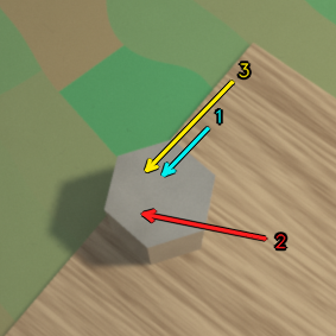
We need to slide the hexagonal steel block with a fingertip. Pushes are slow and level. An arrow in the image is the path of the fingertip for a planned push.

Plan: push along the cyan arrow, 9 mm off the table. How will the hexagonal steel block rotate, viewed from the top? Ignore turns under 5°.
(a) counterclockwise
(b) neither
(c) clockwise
a
